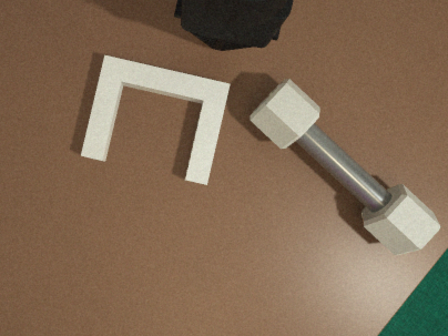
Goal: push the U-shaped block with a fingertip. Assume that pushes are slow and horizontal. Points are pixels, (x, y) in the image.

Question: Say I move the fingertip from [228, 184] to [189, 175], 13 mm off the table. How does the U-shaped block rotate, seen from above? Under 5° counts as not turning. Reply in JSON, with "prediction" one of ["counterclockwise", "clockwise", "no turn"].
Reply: {"prediction": "clockwise"}
